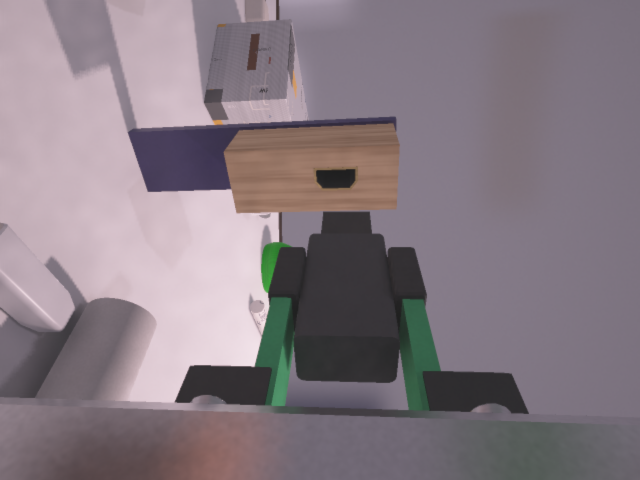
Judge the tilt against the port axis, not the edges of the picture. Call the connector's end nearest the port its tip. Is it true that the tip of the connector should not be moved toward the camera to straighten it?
No

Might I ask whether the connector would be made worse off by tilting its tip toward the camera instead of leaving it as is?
No

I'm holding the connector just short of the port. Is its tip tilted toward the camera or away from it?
Away from the camera.

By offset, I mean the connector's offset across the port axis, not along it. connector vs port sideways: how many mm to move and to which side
4.1 mm, left

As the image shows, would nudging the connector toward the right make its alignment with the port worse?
Yes
